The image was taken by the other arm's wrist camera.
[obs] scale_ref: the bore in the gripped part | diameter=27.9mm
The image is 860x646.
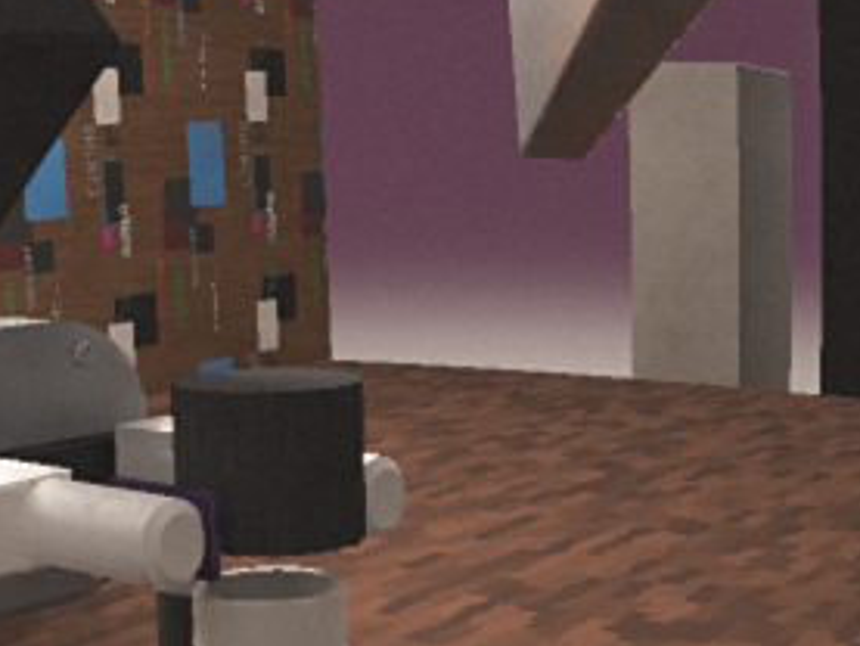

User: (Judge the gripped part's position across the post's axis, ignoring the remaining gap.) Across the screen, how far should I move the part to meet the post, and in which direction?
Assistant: 0.9 mm to the left
